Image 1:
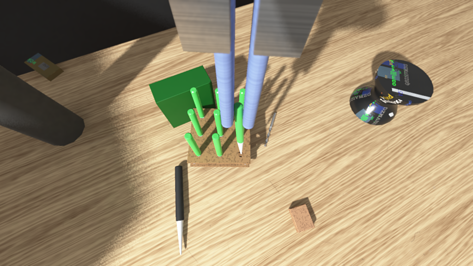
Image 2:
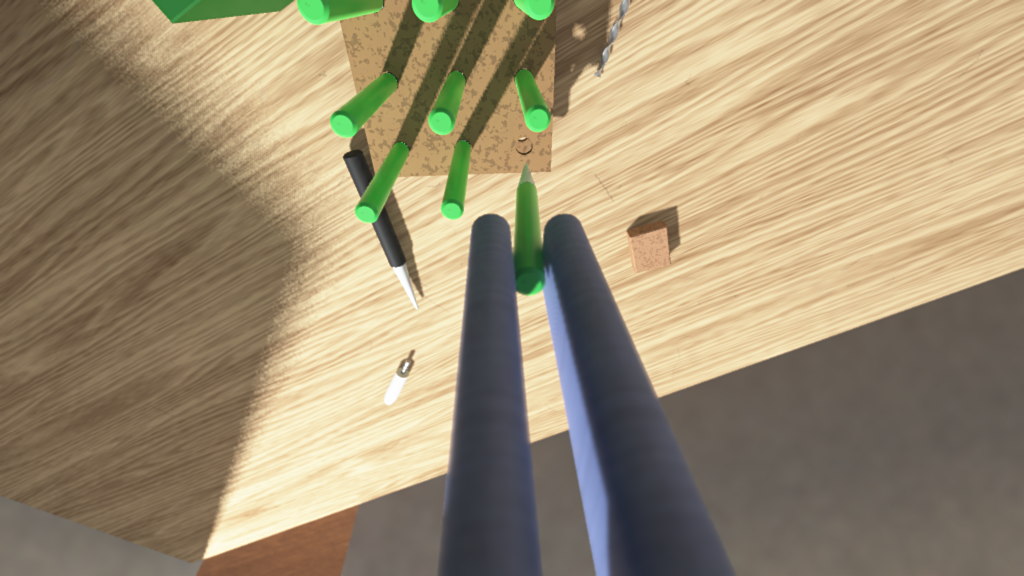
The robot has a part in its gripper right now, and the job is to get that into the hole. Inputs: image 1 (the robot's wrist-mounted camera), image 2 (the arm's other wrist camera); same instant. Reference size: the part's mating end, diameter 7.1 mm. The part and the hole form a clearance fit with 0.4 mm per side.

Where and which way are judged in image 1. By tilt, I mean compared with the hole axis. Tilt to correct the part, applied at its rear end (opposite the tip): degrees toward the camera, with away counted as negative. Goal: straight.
5.1°

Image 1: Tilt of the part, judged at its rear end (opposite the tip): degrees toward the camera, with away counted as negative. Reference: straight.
-5.1°

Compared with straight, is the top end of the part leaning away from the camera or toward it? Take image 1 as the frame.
Away

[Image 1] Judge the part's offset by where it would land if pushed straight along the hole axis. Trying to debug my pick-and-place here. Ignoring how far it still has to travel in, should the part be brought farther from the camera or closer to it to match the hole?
Farther

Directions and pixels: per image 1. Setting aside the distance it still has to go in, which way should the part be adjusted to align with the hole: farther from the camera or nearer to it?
Farther

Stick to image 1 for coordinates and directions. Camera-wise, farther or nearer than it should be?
Nearer

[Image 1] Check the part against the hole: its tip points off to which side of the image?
Right

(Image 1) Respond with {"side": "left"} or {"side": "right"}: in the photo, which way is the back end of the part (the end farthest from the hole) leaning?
{"side": "left"}

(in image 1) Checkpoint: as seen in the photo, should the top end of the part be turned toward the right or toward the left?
right
